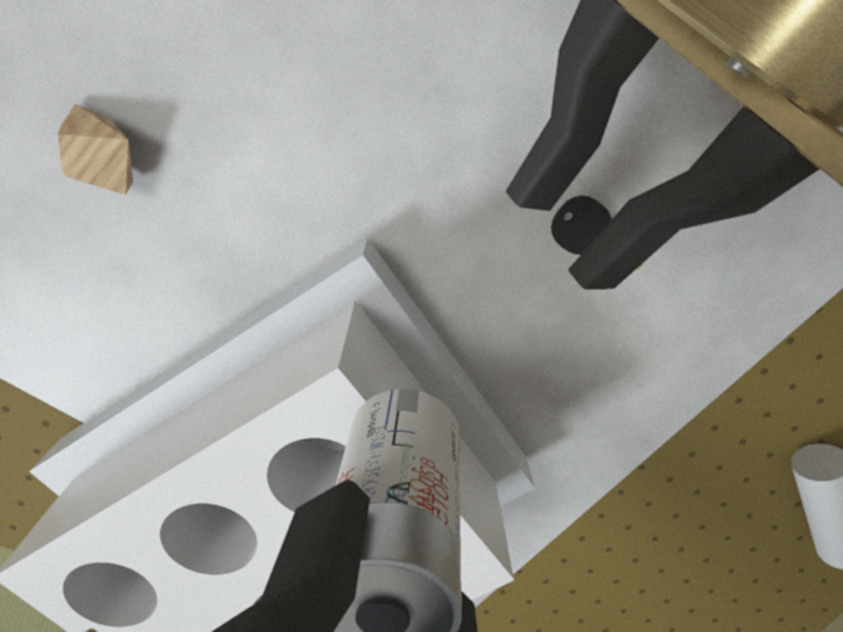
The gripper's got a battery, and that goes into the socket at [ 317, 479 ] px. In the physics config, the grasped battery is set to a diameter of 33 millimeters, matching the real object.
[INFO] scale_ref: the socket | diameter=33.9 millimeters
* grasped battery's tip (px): [405, 433]
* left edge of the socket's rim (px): [266, 473]
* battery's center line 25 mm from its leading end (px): [398, 492]
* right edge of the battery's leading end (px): [458, 442]
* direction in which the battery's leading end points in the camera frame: [0.03, -0.44, 0.90]
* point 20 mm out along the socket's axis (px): [307, 523]
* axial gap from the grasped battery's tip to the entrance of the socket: 9.3 mm
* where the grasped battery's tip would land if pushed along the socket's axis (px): [405, 416]

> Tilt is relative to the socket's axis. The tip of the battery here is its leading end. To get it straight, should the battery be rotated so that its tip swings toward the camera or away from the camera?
Away from the camera

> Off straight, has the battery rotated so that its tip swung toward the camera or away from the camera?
Toward the camera

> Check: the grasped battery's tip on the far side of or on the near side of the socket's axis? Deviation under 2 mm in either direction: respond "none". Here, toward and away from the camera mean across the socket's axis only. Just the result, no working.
near side

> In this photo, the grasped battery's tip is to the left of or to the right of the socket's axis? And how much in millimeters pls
25.6 mm right

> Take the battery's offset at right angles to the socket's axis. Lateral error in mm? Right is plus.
25.6 mm
